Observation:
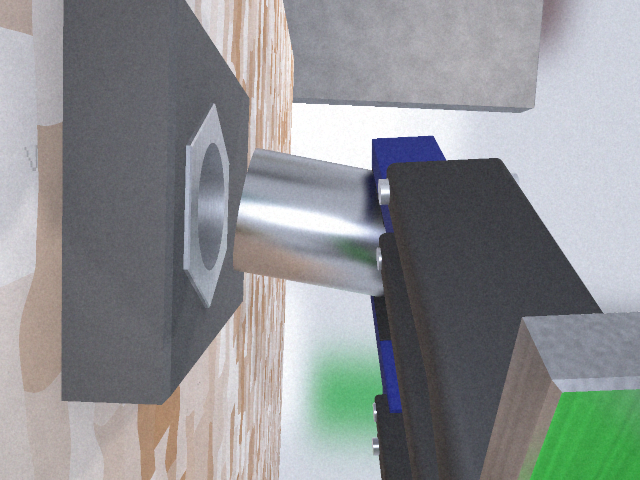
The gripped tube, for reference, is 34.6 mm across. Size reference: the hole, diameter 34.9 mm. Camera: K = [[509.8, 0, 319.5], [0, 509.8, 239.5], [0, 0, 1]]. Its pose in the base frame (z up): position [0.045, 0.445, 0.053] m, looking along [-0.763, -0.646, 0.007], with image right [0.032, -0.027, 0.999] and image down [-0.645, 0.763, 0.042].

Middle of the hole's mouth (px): [212, 207]
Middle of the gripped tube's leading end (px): [246, 209]
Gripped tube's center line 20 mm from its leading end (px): [317, 222]
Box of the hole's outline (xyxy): [197, 142, 224, 270]
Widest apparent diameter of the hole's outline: 128 px
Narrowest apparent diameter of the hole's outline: 26 px
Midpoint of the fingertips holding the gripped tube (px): [398, 220]
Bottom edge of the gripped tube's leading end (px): [235, 269]
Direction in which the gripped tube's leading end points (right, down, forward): [-0.98, -0.18, -0.04]
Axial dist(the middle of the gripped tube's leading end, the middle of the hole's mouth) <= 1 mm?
No
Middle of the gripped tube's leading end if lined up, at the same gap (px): [245, 208]
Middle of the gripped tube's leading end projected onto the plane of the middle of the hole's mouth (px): [214, 208]
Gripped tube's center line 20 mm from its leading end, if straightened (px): [318, 212]
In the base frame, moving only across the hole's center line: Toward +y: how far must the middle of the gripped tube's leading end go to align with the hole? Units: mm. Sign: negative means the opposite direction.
1.2
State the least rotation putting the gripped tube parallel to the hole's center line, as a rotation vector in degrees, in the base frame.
[5, 7, 0]
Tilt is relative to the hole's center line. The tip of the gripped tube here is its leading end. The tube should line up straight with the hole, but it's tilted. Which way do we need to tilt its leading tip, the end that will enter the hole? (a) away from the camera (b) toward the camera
a
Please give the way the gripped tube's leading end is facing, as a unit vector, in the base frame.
[0.12, -0.09, -0.99]
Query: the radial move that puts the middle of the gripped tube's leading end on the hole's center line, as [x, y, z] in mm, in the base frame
[1.6, 1.2, 0.0]
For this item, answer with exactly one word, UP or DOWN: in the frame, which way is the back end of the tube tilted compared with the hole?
DOWN
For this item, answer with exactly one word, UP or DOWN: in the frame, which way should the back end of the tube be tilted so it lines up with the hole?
UP
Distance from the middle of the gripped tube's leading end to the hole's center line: 2.0 mm
